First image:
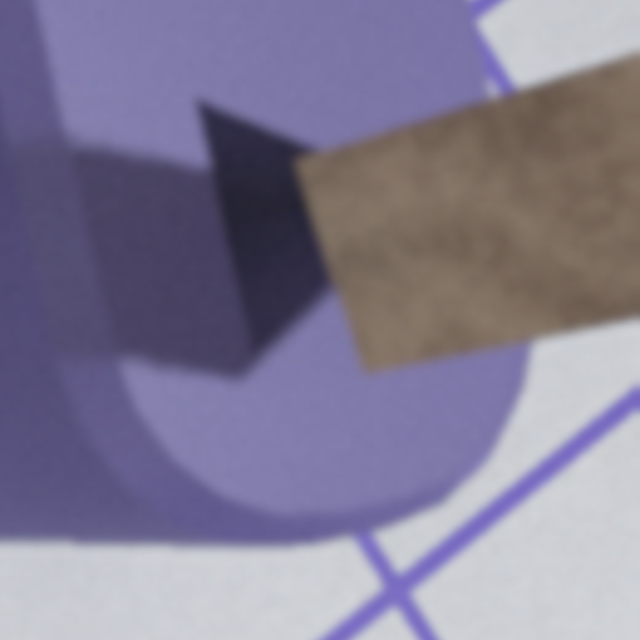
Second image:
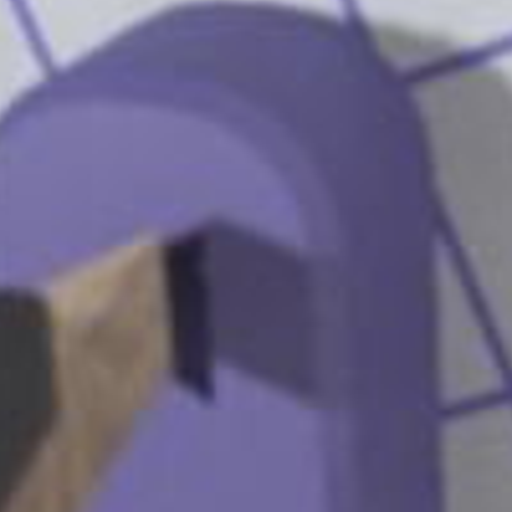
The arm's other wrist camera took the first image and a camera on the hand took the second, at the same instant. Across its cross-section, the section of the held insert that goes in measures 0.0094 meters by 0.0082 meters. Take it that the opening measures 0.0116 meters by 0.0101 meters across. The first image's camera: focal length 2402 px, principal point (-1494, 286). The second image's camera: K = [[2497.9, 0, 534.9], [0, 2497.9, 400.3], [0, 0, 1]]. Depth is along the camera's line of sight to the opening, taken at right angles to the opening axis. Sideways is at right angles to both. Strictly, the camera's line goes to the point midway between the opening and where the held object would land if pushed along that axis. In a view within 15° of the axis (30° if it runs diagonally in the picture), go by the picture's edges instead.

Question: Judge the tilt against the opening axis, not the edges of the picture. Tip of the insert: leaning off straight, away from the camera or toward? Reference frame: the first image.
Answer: Away

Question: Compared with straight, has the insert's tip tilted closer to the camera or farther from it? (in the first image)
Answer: Farther from the camera.

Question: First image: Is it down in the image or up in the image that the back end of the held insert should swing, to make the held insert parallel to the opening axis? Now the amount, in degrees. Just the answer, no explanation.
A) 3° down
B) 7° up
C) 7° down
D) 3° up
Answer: C

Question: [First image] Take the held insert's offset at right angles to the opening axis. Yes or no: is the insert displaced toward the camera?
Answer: No

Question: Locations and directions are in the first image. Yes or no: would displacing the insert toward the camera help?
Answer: Yes

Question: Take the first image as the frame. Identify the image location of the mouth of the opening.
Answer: (289, 214)

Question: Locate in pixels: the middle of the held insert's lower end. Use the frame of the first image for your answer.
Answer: (381, 258)

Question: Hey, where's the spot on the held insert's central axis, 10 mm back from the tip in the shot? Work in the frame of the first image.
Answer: (594, 204)

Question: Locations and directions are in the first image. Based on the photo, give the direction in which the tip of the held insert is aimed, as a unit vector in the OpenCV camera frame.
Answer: [-0.05, 0.20, 0.98]

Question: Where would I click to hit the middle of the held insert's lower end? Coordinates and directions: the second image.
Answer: (122, 295)

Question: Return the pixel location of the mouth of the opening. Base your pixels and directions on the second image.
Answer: (158, 314)

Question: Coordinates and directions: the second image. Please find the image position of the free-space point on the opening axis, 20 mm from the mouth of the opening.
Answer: (2, 450)

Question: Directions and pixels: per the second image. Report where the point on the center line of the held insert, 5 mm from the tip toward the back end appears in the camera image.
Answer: (93, 337)

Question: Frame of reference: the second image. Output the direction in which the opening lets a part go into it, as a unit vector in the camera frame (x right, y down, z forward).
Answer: [0.28, -0.39, 0.88]

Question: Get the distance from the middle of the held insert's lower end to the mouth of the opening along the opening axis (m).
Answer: 0.003

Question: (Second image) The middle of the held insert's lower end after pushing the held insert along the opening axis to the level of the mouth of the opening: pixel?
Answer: (145, 276)

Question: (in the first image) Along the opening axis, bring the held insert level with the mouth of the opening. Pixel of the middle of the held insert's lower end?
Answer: (313, 265)

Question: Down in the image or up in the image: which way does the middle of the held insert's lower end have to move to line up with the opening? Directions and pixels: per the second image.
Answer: Down
